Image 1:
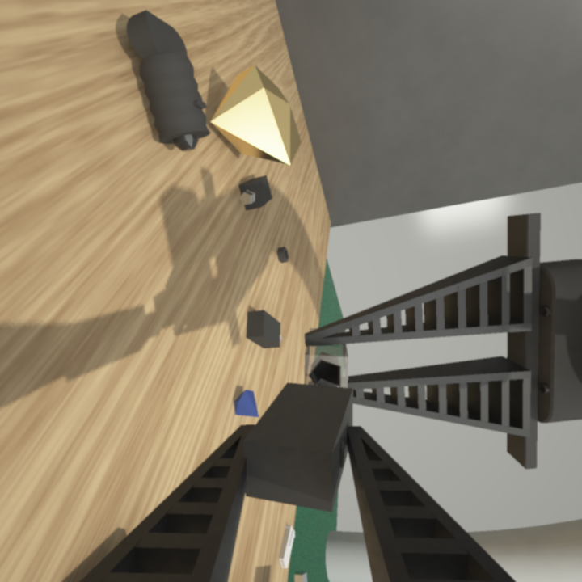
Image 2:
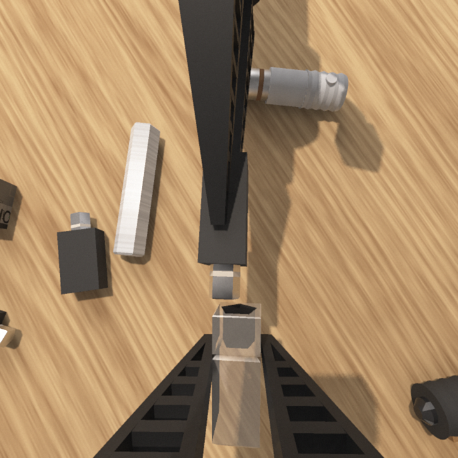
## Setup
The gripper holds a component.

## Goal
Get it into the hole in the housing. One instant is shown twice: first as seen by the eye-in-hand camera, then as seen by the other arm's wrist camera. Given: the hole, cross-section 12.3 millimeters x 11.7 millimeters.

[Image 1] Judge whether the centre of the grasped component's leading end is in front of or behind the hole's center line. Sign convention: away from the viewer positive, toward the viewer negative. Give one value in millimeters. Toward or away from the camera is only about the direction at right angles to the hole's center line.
5.6

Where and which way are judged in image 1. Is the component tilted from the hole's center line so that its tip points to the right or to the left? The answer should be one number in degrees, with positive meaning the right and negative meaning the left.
10.9

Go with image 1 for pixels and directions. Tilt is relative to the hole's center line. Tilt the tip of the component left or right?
Left

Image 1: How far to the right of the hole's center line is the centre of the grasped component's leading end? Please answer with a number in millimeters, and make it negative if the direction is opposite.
0.0

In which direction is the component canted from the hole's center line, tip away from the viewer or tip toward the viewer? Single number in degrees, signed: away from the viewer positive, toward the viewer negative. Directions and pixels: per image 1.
0.4
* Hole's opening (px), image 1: (326, 375)
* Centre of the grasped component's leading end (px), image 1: (326, 393)
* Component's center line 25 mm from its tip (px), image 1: (311, 423)
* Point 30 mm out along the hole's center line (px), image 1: (325, 410)
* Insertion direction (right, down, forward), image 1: [0.09, -0.15, 0.99]
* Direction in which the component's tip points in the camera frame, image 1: [0.27, -0.14, 0.95]
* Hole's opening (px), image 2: (238, 308)
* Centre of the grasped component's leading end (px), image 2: (223, 298)
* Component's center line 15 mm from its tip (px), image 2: (225, 258)
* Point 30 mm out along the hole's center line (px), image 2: (239, 228)
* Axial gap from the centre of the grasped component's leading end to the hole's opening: 3.8 mm
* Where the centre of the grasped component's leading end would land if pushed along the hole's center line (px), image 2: (223, 308)
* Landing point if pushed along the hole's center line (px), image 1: (326, 389)

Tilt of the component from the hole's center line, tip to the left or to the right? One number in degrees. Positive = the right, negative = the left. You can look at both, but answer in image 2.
-1.5
